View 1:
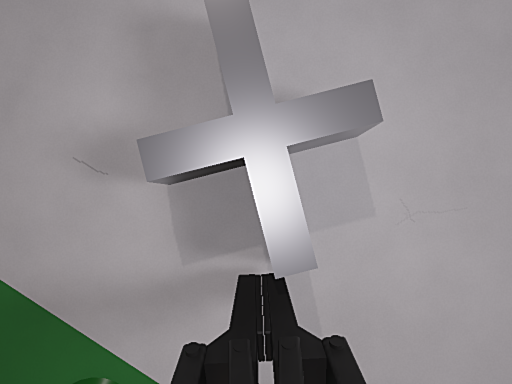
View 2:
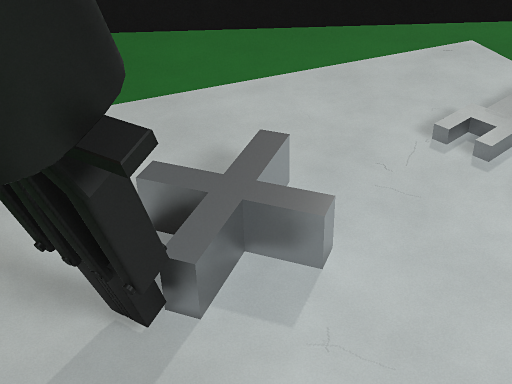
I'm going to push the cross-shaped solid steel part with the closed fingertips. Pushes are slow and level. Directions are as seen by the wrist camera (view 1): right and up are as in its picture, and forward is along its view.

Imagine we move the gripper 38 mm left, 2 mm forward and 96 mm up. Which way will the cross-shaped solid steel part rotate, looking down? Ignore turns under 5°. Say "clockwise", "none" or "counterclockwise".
clockwise

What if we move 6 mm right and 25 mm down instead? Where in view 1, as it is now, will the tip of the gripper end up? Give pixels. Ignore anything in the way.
[274, 340]

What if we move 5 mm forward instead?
[261, 282]

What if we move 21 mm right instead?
[308, 286]
